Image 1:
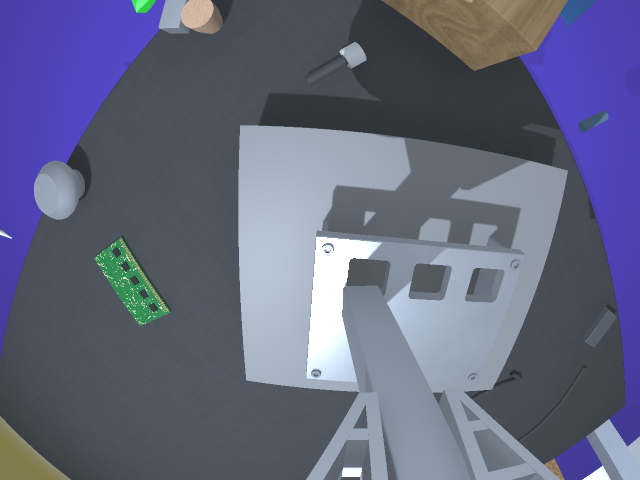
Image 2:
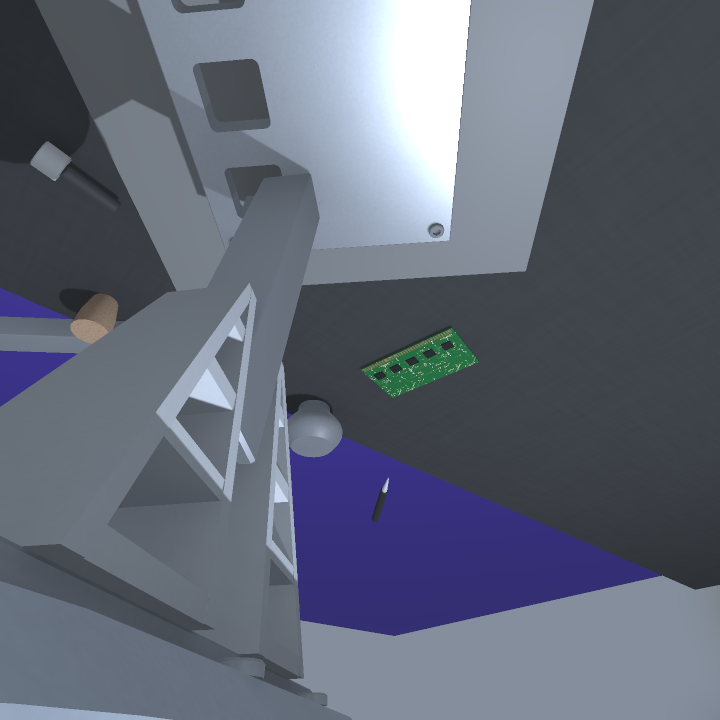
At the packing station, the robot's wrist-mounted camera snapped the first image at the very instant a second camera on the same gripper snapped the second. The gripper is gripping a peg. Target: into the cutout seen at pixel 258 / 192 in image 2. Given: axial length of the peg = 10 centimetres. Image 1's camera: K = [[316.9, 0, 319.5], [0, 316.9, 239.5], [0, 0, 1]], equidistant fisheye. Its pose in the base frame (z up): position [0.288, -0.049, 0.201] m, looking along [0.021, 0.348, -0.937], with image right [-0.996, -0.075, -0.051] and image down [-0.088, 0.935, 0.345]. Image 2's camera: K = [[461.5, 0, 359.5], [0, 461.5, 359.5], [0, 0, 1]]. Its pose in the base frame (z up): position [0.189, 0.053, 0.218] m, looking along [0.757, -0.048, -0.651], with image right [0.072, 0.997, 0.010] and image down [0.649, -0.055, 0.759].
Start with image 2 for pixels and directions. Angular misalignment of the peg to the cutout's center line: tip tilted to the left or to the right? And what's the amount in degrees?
right, 6 degrees
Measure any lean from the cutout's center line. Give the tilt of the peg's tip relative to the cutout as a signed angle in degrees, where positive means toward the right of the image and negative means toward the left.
+6°
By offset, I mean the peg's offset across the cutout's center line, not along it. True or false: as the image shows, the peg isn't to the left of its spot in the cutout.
True
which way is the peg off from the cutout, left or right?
right
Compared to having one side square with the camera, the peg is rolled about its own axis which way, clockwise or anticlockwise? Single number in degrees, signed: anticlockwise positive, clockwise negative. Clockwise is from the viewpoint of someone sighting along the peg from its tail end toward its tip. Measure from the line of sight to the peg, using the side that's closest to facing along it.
33
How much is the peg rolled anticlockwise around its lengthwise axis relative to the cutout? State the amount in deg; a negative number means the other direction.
4
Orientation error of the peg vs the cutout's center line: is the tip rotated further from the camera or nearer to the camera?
further
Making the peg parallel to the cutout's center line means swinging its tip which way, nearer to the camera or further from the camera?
nearer
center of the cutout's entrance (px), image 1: (367, 278)
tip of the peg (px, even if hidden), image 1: (359, 301)
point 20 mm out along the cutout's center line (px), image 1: (372, 301)
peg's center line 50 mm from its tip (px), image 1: (384, 370)
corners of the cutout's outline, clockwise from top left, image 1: (349, 257), (391, 261), (384, 297), (345, 294)
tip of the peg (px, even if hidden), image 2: (292, 198)
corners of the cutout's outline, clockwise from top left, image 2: (222, 168), (279, 164), (290, 215), (238, 218)
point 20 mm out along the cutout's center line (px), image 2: (249, 226)
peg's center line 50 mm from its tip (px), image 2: (260, 282)
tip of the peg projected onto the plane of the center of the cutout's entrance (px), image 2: (292, 196)
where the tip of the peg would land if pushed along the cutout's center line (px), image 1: (359, 299)
